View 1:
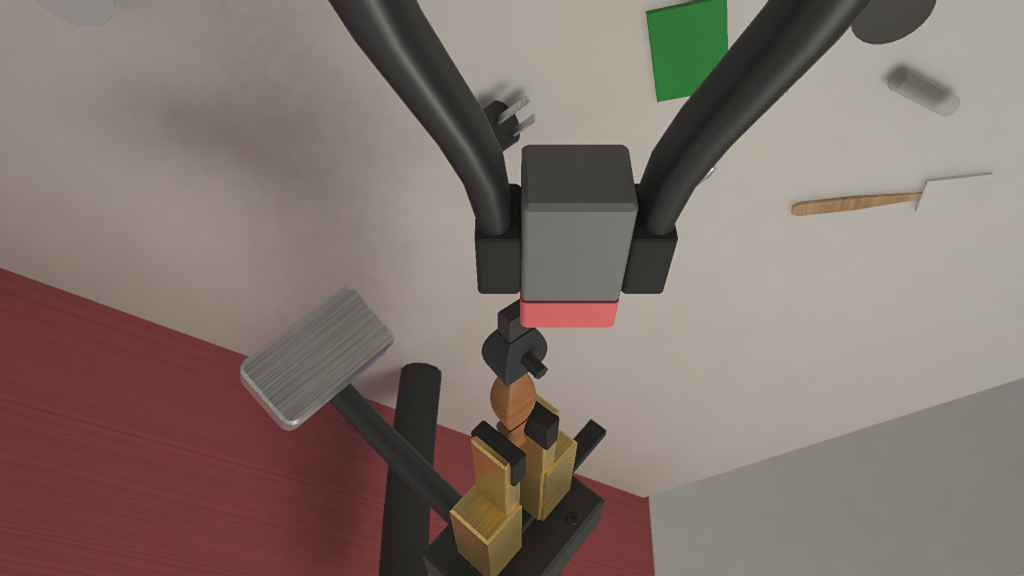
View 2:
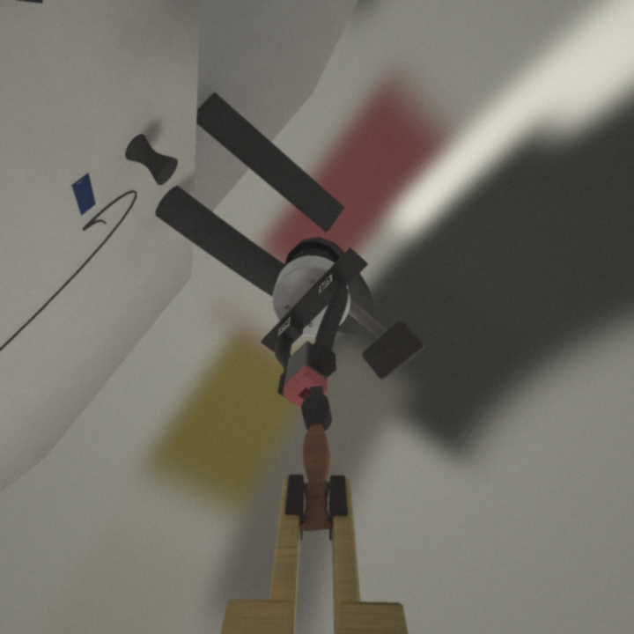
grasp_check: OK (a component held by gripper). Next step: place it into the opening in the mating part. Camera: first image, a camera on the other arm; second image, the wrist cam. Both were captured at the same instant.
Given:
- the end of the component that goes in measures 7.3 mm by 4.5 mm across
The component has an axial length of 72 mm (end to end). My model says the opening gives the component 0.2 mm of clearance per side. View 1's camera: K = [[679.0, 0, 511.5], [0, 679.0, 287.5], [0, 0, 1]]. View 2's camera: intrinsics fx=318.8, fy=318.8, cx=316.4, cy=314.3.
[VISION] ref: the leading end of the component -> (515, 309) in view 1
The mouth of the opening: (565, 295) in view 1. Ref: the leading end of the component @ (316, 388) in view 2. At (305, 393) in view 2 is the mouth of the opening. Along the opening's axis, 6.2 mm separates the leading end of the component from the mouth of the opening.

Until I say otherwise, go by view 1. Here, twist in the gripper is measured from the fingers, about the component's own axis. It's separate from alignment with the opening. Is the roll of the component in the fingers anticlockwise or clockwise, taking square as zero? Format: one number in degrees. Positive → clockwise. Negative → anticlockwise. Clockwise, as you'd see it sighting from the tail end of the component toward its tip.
-11
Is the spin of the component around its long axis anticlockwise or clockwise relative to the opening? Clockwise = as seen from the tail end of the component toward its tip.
Clockwise
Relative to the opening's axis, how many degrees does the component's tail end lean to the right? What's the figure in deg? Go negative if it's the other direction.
-1
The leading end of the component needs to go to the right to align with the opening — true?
Yes
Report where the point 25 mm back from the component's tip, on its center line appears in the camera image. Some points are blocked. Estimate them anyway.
(514, 366)
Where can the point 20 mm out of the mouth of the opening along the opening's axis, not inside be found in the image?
(560, 344)
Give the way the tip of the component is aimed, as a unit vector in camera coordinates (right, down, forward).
[0.01, -0.62, -0.79]
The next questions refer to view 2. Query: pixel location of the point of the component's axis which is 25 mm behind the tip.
(316, 423)
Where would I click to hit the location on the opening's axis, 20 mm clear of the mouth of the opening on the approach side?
(303, 419)
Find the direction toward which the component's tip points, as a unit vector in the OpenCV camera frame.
[0.00, -0.45, 0.89]
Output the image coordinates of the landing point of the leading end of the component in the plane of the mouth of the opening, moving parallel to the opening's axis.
(316, 381)
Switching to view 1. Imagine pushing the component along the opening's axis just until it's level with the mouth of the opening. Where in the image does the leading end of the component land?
(515, 293)
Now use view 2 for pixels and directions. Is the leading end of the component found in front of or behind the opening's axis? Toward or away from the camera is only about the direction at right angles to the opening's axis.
In front
